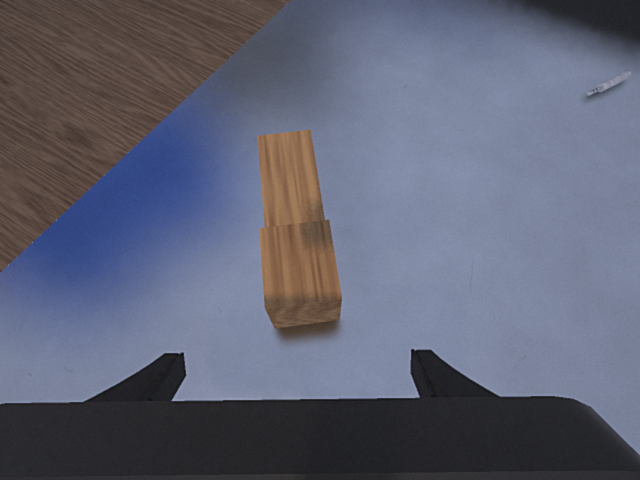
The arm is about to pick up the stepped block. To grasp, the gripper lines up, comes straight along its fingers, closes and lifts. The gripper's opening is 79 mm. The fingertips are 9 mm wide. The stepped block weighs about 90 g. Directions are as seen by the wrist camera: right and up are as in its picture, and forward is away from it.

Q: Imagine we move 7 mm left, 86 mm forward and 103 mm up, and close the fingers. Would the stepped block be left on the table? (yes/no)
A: yes

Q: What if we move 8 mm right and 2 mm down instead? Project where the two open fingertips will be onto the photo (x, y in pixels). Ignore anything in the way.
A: (207, 370) and (432, 367)

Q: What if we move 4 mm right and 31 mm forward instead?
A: (218, 341) and (403, 338)

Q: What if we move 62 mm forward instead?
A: (226, 325) and (382, 323)

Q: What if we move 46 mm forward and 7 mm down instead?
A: (218, 348) and (388, 345)

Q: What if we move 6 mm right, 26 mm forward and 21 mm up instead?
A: (220, 293) and (410, 290)

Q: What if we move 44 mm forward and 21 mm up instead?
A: (217, 288) and (388, 285)

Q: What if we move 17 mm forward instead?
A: (200, 351) and (400, 348)

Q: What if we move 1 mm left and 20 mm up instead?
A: (183, 307) and (408, 303)
